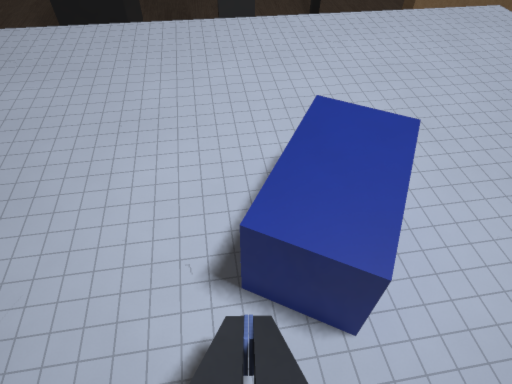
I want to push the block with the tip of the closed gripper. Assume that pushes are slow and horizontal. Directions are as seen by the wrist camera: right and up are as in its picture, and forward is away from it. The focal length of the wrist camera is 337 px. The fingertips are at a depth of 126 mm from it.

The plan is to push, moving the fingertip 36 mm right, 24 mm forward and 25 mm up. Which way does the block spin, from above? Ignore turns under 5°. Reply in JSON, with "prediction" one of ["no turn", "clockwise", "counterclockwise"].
{"prediction": "counterclockwise"}

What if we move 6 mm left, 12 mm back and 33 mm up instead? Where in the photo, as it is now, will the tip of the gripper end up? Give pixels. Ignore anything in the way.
[230, 246]

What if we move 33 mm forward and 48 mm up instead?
[250, 199]

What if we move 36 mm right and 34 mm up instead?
[344, 239]

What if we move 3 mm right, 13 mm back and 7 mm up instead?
[256, 326]

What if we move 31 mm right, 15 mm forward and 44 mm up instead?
[323, 211]

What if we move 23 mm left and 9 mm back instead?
[180, 341]
